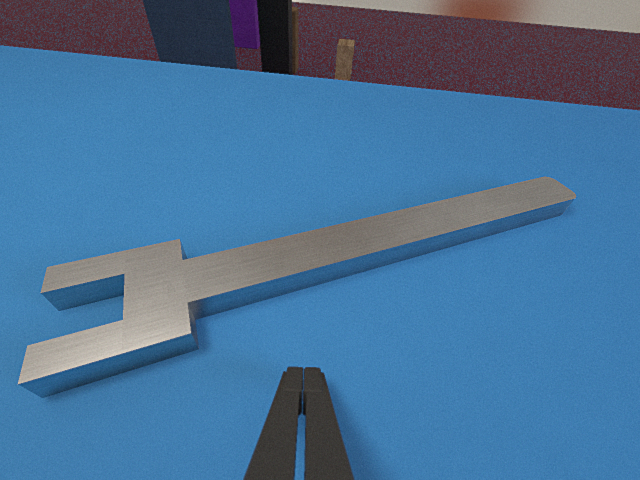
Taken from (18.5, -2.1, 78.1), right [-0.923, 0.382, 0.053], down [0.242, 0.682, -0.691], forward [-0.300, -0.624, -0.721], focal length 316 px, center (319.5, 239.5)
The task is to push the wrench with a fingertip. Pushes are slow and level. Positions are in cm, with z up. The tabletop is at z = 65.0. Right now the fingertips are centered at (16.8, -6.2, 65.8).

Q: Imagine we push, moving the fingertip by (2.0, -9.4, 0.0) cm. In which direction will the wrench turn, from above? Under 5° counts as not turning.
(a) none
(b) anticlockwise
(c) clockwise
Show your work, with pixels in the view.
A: The push goes from (303, 377) to (208, 226).
In the view, it goes mostly up.
The center of mass is at (340, 250).
The push's line passes left of the center of mass.
Pushing up, left of the center of mass, turns it clockwise.
Answer: c
